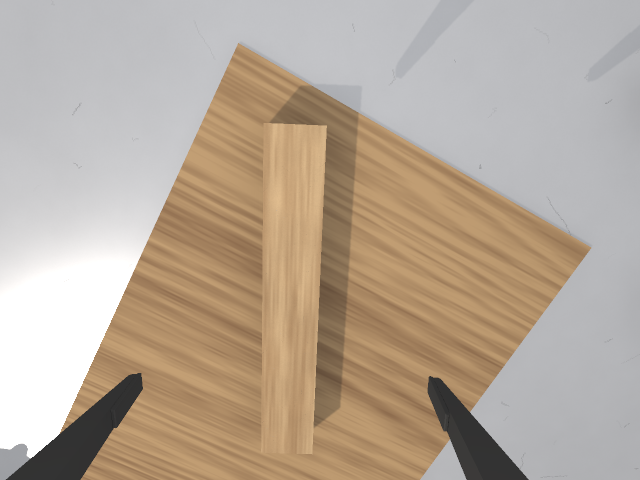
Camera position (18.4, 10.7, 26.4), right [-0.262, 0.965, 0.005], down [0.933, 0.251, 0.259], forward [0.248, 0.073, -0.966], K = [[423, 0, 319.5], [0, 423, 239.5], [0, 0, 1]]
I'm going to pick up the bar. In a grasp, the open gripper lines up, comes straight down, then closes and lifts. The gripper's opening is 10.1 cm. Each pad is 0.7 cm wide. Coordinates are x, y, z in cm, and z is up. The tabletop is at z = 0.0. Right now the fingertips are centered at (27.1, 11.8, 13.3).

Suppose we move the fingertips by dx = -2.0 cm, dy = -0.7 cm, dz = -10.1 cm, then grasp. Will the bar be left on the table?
Yes.

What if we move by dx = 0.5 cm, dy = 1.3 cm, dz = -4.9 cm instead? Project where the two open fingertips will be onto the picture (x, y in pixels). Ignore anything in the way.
(210, 335) and (425, 338)

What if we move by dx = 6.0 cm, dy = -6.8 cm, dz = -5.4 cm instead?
(31, 388) and (233, 391)

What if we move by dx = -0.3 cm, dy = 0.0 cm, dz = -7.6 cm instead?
(201, 291) and (393, 294)

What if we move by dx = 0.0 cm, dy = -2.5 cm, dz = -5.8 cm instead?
(139, 299) and (349, 301)
